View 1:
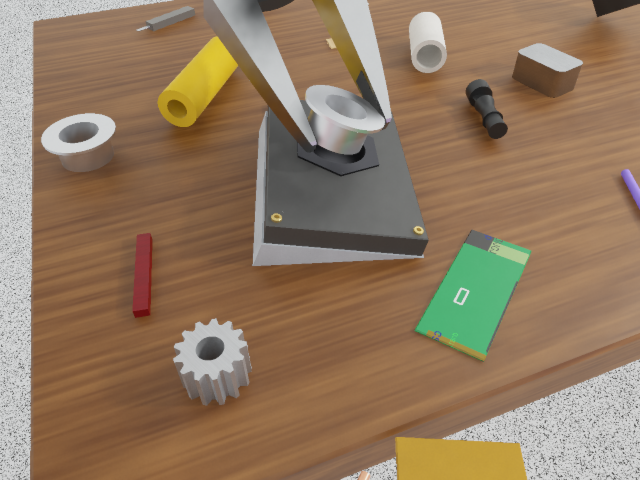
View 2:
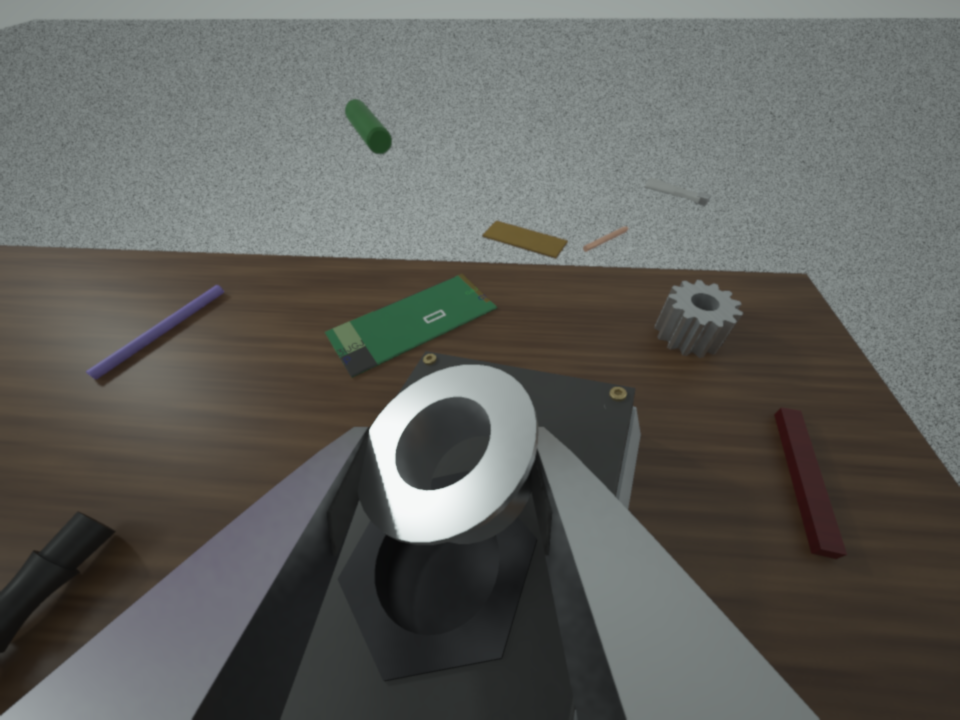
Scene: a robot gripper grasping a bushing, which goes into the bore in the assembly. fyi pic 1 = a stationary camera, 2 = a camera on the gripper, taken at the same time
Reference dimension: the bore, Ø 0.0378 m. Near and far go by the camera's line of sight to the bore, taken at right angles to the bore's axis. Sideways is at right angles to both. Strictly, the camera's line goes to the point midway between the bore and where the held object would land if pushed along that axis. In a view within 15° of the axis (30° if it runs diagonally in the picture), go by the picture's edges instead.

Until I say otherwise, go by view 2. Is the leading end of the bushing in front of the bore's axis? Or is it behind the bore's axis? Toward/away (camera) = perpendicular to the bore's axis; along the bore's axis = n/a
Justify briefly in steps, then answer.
View 2: leading end at (472, 477), bore at (436, 558)
View 1: leading end at (333, 137), bore at (337, 146)
Let g be the gap along the axis, d the offset away from view 2's camera, and s the offset to the right in view 2
s ≈ 20.0 mm
In view 2 it looks 9.3 mm out along the axis: 0.4 g + 0.9 d - 0.17 s = 9.3
In view 1 it looks 4.7 mm out along the axis: 0.84 g - 0.24 d - 0.49 s = 4.7
Solving: g = 18.9 mm, d = 5.7 mm
=> Behind

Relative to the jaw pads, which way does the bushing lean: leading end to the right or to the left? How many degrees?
Right, 23°

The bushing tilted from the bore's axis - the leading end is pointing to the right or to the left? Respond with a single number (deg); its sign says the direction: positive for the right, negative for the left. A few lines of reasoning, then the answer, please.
Leading end at (472, 477)
20 mm back along its center line: (442, 441)
If it were straight, that would be at (457, 438)
The difference has a component of 14.2 px to the left
At about 4.05 px/mm, that's 14.2 / 4.05 = 3.5 mm
Its rear end leans asin(3.5 / 20) = 10° that way, so its leading end points to the right
=> 10

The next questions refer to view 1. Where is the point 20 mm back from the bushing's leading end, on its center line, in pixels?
(345, 107)

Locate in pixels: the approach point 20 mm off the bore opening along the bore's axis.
(343, 119)

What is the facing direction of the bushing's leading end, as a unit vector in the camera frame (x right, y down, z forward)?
[-0.34, 0.73, 0.58]

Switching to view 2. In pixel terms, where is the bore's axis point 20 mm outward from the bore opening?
(416, 532)

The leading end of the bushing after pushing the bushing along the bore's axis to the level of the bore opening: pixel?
(484, 506)

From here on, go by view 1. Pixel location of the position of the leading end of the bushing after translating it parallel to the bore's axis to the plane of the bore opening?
(327, 162)

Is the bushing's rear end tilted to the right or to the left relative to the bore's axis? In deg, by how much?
Right, 10°

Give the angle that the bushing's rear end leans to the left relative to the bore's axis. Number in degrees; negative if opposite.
-10

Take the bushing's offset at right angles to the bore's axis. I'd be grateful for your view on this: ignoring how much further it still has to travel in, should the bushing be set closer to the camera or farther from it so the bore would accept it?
farther

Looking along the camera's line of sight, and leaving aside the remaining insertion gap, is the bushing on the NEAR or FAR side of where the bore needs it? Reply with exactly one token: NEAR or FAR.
NEAR
